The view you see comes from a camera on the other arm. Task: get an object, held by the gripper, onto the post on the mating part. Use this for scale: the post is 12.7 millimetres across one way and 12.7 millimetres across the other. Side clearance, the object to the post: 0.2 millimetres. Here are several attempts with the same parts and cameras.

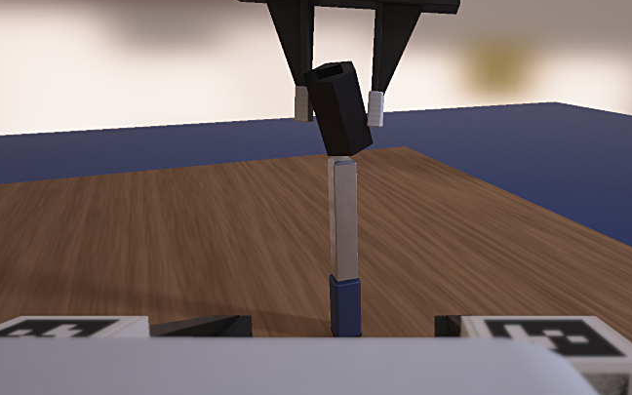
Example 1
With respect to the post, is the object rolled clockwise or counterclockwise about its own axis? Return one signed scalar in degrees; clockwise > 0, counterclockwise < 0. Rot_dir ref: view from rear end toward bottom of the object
11
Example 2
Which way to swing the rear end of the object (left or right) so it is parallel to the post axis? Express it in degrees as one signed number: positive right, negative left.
13
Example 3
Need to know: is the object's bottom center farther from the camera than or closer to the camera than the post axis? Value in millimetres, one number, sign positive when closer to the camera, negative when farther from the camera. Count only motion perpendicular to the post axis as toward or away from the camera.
-1.0
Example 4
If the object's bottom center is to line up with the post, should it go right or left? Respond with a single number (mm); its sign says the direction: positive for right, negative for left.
-3.8
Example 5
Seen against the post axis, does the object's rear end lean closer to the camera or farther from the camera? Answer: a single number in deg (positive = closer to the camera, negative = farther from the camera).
15
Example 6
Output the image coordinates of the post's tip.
[341, 158]
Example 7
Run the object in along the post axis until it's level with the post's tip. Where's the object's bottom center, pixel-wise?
[349, 158]
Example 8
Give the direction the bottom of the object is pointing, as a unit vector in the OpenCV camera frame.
[0.19, 0.76, 0.62]

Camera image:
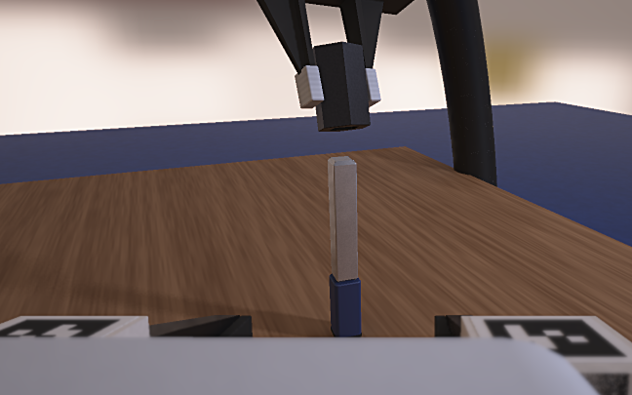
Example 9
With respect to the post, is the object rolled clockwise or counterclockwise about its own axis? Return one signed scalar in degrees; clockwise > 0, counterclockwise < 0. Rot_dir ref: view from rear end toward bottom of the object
1
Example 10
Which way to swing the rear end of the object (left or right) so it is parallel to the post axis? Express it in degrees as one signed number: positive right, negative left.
5
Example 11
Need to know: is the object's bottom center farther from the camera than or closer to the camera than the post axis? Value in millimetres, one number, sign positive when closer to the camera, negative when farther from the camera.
1.5
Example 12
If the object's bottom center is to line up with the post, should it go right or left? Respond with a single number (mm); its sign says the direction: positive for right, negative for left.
-1.6
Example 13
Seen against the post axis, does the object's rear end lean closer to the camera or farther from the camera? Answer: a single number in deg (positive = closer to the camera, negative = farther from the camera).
-16
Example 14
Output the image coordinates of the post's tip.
[341, 158]
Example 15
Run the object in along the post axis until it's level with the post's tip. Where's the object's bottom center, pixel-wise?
[344, 159]
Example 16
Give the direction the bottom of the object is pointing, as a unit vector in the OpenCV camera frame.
[0.10, 0.99, 0.13]
